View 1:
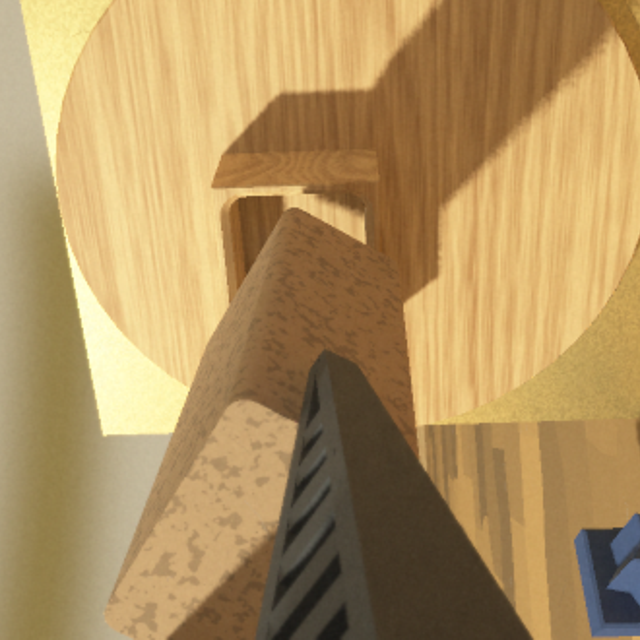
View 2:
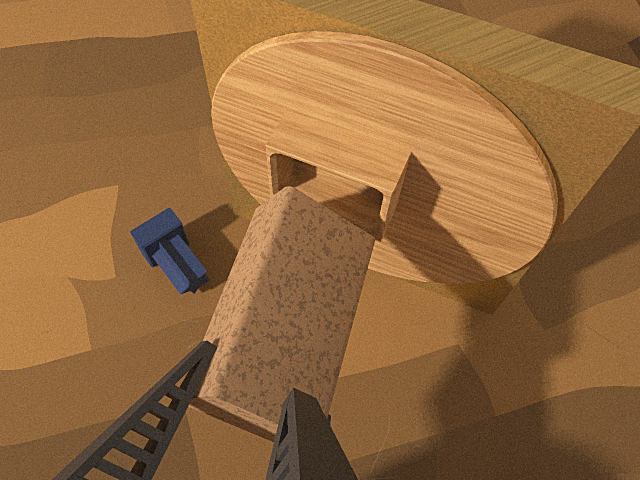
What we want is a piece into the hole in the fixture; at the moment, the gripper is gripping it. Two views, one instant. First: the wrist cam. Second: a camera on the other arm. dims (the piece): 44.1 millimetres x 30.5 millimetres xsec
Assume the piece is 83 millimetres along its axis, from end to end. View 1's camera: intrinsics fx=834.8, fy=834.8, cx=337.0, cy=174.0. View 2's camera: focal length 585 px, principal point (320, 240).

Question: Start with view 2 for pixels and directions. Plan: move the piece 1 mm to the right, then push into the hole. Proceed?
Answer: Not yet. That move goes the wrong way. Tilt the piece's tail end 7° to the left and 3° away from the viewer, pivoting on its tip. Roll it 32° anticlockwise, as seen from its tail end. Move the piece 1 mm to the left. Then push it straight in.
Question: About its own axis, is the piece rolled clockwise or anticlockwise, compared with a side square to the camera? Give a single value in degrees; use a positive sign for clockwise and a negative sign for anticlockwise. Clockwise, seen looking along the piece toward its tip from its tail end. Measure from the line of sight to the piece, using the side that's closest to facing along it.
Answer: 24
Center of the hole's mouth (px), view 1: (301, 282)
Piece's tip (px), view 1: (300, 309)
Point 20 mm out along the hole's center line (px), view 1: (297, 327)
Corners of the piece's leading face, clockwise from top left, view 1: (289, 202), (404, 265), (311, 409), (201, 352)
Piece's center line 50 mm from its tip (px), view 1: (280, 429)
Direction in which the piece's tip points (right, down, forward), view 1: [0.03, -0.27, 0.96]
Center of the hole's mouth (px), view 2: (326, 196)
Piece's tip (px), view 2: (314, 224)
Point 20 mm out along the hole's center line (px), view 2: (306, 234)
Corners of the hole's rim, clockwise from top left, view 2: (273, 153), (383, 194), (374, 235), (277, 198)
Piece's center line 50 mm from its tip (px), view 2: (277, 335)
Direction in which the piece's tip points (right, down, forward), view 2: [0.27, -0.83, 0.48]
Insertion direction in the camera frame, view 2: [0.40, -0.80, 0.45]
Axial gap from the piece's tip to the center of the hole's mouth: 14 mm
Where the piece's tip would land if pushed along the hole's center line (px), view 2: (328, 198)
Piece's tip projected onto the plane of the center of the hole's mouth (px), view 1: (303, 278)
